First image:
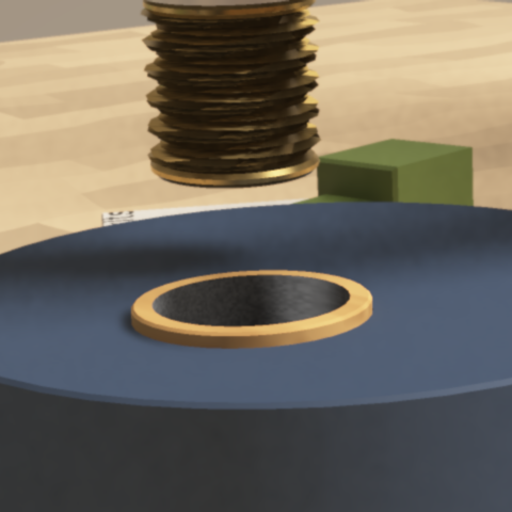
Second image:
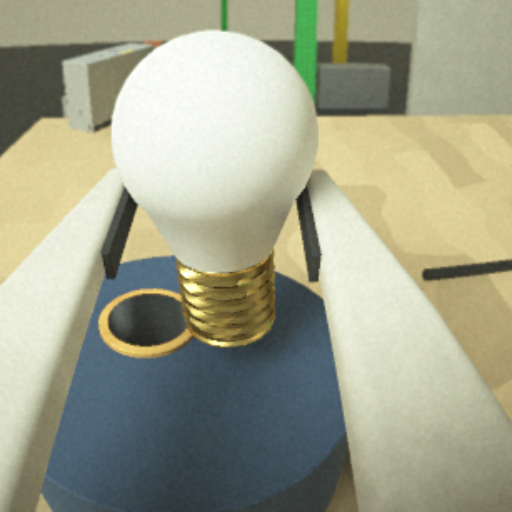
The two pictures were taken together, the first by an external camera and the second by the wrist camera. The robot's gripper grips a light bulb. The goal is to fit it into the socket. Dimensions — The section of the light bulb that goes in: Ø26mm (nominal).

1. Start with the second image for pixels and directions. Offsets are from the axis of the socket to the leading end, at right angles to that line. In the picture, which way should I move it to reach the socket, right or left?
left
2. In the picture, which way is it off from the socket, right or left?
right
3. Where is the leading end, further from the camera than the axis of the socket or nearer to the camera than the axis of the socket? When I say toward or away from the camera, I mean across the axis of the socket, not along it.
nearer
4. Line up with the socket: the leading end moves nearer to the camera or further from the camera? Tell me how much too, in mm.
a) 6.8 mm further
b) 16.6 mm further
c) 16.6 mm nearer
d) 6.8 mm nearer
b
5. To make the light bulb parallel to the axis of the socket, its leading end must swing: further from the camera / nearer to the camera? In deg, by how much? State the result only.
further, 1°
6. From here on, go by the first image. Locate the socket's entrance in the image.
(251, 299)
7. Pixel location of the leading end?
(234, 169)
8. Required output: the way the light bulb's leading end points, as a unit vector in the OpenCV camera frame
[0.03, 0.95, 0.31]
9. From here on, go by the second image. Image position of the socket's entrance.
(148, 318)
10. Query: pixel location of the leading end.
(230, 319)
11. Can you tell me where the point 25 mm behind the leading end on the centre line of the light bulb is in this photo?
(223, 246)
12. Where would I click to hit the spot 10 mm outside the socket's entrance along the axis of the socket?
(145, 294)
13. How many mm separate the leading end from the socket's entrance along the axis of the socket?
12.2 mm
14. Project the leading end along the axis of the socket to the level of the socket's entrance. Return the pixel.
(230, 348)
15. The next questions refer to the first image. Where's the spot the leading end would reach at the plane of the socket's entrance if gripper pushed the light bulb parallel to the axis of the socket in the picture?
(239, 249)
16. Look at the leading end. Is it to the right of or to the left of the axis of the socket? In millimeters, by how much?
left, 1.3 mm
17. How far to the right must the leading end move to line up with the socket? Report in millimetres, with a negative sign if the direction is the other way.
1.3
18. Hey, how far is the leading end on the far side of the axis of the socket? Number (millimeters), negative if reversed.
29.5
